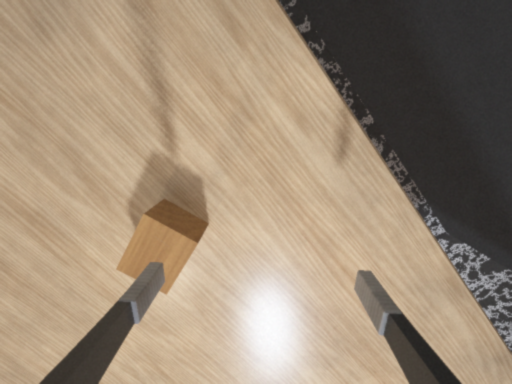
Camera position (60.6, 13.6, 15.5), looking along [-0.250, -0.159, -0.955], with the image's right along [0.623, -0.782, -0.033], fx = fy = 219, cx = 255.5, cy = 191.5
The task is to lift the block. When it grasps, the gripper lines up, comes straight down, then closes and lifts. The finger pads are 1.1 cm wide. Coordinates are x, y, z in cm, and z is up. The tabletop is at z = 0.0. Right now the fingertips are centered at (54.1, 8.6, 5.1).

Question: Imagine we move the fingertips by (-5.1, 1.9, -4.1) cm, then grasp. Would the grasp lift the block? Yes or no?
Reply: No

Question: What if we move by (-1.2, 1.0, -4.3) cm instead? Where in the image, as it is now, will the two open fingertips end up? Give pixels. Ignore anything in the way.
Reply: (169, 239) and (311, 244)

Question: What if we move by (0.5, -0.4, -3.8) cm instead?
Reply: (195, 237) and (343, 242)

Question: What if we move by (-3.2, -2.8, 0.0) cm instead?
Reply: (175, 329) and (349, 337)

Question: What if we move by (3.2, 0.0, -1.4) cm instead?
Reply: (201, 221) and (385, 228)

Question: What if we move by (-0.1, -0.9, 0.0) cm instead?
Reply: (176, 281) and (365, 289)

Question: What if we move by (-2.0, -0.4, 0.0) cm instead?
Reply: (152, 297) and (334, 305)

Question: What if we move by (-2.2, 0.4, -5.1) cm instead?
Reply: (173, 246) and (306, 251)

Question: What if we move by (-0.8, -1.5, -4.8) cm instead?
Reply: (201, 249) and (336, 254)
